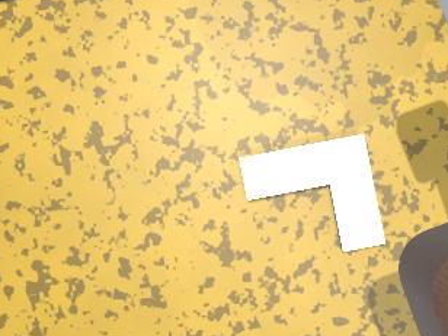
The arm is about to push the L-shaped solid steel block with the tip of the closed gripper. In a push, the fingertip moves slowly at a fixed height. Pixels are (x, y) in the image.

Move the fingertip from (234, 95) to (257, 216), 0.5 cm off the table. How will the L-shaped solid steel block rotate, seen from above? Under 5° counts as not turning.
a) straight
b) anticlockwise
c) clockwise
b

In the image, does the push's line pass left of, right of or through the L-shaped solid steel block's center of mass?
Left of it

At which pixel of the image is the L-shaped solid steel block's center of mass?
(323, 183)

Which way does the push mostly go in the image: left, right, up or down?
down
